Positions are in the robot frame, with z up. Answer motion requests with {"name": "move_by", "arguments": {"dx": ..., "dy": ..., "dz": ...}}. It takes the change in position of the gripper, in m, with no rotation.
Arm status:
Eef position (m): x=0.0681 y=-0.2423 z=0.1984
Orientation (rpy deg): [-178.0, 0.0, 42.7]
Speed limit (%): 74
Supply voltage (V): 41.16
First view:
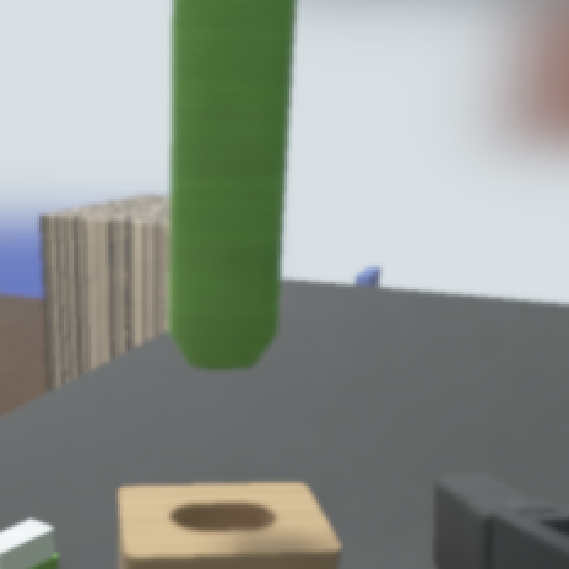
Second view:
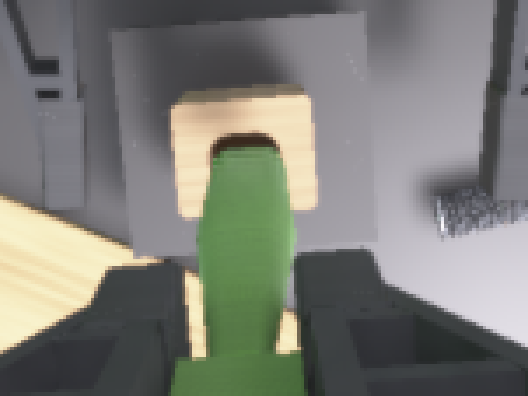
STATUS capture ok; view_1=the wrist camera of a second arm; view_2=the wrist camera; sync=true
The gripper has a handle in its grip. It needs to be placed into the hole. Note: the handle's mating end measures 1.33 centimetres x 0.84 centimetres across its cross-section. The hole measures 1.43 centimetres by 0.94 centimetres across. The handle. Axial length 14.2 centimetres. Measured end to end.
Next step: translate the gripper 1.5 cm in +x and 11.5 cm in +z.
{"name": "move_by", "arguments": {"dx": 0.0150, "dy": 0.0000, "dz": 0.1150}}
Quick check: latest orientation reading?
[-178.0, 0.0, 42.7]
